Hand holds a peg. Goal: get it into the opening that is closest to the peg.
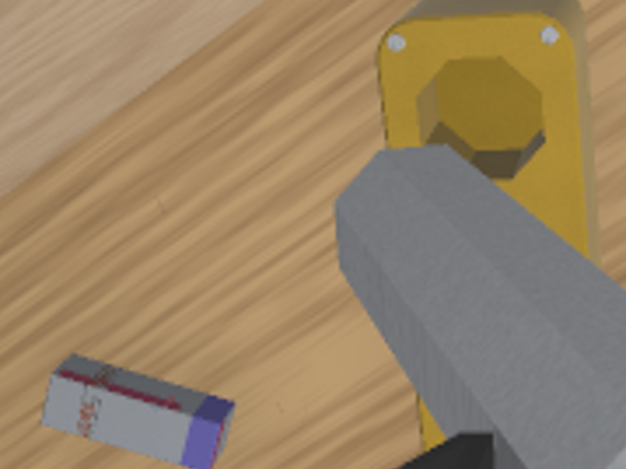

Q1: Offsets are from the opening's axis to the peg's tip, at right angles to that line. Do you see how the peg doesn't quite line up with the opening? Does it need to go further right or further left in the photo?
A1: It needs to go further right.
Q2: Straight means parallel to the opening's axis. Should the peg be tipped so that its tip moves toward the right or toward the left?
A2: Its tip should move toward the right.
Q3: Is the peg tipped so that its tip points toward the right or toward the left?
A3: Its tip points toward the left.
